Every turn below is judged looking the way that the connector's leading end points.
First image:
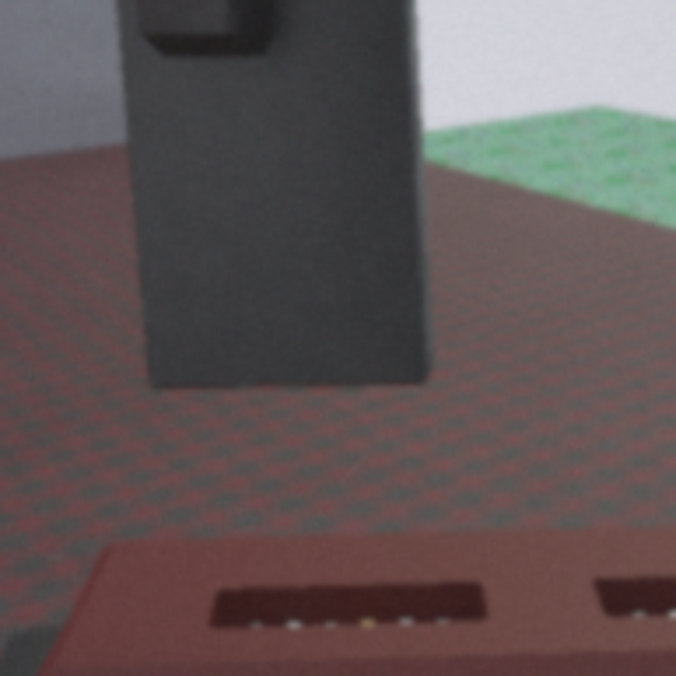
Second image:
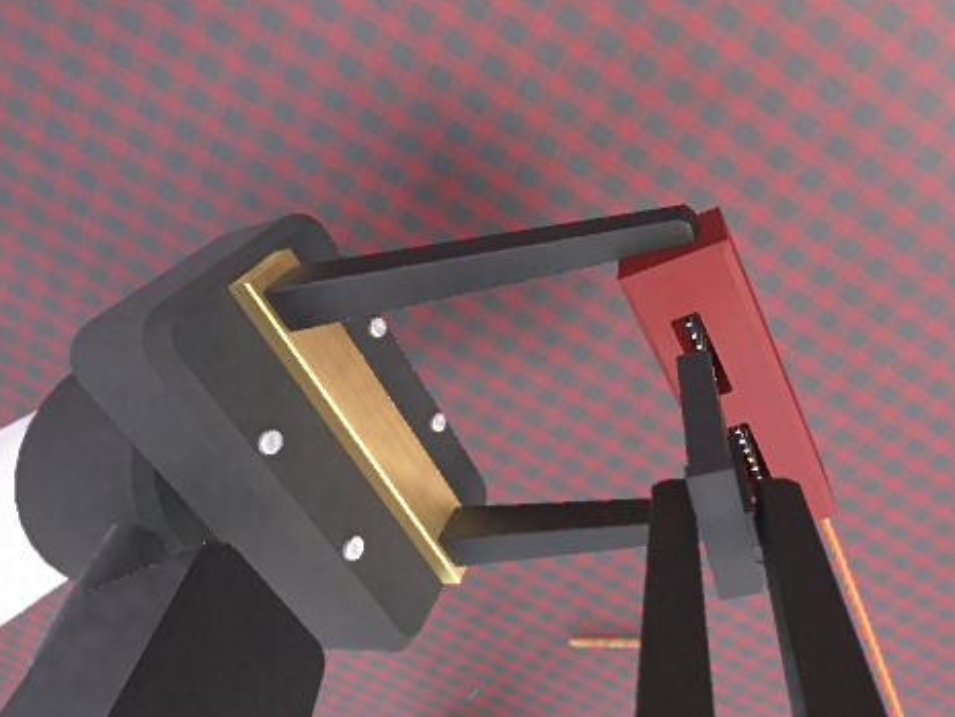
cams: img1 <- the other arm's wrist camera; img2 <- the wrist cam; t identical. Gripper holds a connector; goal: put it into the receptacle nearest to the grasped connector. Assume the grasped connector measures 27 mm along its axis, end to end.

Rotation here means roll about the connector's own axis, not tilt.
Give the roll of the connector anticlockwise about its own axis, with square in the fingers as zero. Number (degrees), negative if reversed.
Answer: 13
